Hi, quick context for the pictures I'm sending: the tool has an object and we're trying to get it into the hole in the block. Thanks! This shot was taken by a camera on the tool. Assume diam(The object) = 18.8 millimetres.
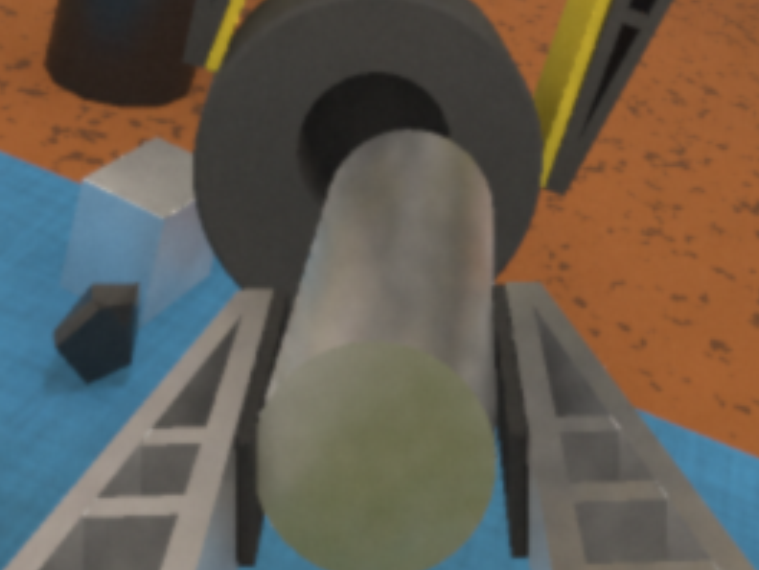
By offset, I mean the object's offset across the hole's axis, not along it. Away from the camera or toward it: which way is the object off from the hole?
away
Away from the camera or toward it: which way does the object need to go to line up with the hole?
toward
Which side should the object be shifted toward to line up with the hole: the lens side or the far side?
the lens side
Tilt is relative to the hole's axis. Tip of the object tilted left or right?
Right
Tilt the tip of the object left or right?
Left
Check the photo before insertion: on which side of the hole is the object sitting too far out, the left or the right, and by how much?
The right, 3.1 mm
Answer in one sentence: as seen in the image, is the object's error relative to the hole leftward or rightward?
Its error is rightward.
